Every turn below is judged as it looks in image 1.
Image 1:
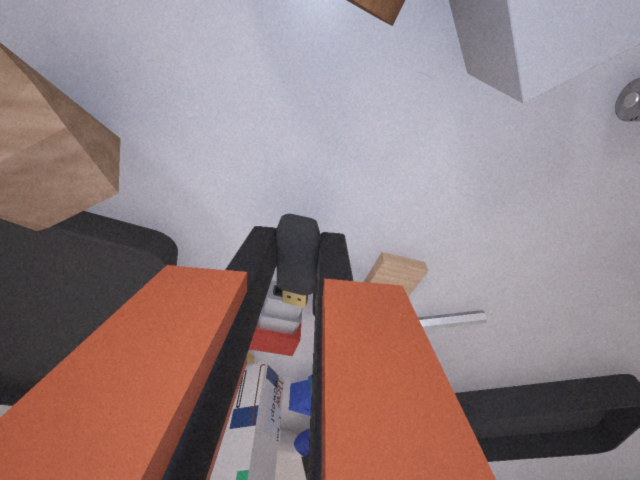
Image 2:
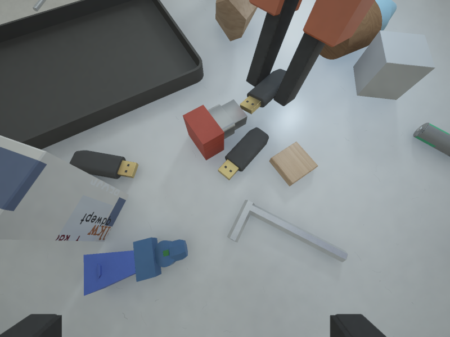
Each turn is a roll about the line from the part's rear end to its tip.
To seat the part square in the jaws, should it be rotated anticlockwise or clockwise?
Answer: Anticlockwise

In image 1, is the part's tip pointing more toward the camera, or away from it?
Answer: Away

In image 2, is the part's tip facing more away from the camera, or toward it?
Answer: Toward
